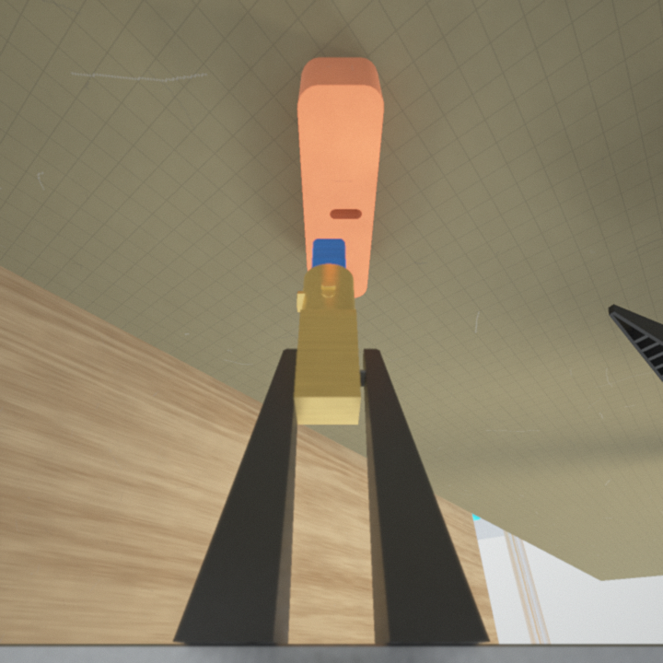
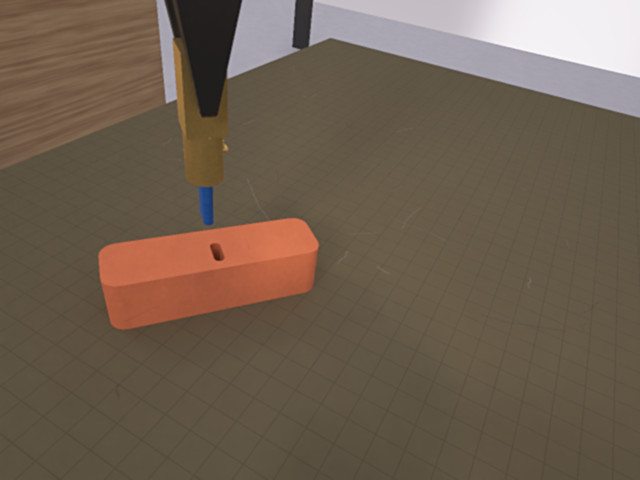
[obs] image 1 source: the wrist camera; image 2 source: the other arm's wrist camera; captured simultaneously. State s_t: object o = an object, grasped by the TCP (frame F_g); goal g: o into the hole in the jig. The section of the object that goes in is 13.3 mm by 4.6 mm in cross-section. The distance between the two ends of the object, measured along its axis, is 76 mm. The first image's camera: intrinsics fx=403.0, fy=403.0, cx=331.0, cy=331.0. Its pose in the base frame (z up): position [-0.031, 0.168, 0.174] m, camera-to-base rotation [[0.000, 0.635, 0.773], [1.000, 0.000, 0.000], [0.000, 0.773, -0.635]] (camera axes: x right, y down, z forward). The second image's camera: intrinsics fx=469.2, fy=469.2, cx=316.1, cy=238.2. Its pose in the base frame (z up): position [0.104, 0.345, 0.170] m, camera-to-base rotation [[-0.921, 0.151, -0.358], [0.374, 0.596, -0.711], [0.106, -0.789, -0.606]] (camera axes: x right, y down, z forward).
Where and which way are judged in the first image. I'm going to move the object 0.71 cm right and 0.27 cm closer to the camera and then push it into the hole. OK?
Yes. It's already straight, so go ahead.

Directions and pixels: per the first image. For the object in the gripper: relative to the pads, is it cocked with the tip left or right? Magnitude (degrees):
0°
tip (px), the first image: (329, 242)
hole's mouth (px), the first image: (345, 214)
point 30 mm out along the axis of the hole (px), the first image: (347, 261)
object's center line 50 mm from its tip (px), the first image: (328, 339)
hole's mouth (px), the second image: (217, 251)
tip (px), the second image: (206, 217)
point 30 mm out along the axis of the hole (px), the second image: (215, 198)
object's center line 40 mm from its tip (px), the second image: (203, 137)
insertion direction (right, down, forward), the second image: [-0.11, 0.79, 0.61]
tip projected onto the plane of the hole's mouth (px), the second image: (207, 243)
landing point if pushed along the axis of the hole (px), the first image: (329, 220)
